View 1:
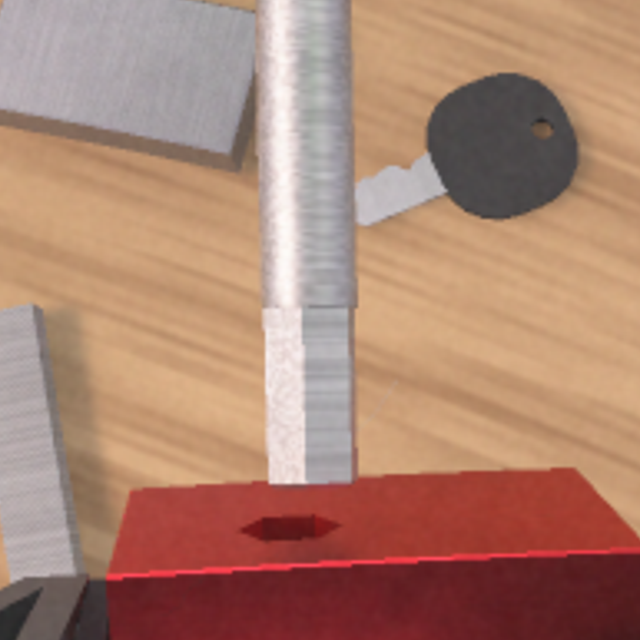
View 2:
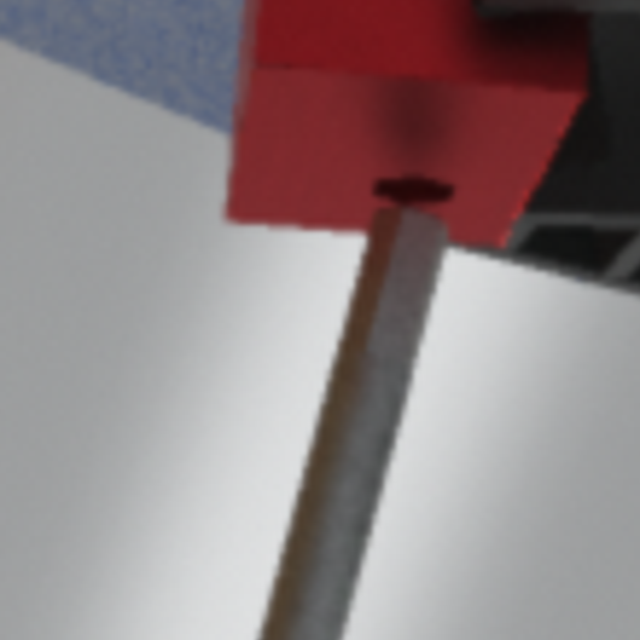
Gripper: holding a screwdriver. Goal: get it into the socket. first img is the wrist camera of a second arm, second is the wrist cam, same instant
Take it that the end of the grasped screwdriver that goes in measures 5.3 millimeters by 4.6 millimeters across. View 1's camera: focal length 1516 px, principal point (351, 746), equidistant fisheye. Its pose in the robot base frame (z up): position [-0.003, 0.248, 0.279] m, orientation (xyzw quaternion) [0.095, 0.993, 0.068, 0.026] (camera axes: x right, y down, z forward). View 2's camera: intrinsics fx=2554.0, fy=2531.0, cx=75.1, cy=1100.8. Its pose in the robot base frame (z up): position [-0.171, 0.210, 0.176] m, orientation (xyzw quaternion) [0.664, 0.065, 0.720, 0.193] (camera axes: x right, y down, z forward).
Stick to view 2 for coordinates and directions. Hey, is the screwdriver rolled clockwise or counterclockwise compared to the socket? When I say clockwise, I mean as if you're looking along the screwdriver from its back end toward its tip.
counterclockwise

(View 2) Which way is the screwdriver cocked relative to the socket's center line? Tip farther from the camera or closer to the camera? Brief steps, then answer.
If it were straight, the screwdriver would be seen about 72° from end-on
It's seen about 70° from end-on
Its back end leans 72 - 70 = 2° closer to the camera, so its tip points farther from the camera
Answer: farther

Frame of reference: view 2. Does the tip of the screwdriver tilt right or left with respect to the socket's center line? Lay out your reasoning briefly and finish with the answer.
Tip at (413, 219)
20 mm back along its center line: (333, 515)
If it were straight, that would be at (385, 525)
The difference has a component of 51.9 px left
At about 15.5 px/mm, that's 51.9 / 15.5 = 3.3 mm
Its back end leans asin(3.3 / 20) = 9° that way, so its tip points right
Answer: right

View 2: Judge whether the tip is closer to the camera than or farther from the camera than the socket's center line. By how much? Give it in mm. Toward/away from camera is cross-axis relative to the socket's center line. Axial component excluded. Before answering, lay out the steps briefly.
View 2: tip at (413, 219), socket at (413, 191)
View 1: tip at (313, 486), socket at (289, 527)
Let g be the gap along the axis, d the offset away from view 2's camera, and s the offset to the right in view 2
s ≈ 0.2 mm
In view 2 it looks 1.7 mm out along the axis: 0.95 g + 0.32 d = 1.7
In view 1 it looks 1.4 mm across the axis (right is positive): -0.99 d + 0.12 s = 1.4
Solving: g = 2.3 mm, d = -1.4 mm
Answer: closer, 1.4 mm
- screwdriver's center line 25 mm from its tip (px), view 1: (303, 45)
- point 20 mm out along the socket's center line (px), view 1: (273, 170)
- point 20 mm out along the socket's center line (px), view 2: (385, 495)
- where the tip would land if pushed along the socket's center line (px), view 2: (416, 183)
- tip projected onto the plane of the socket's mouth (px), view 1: (315, 526)
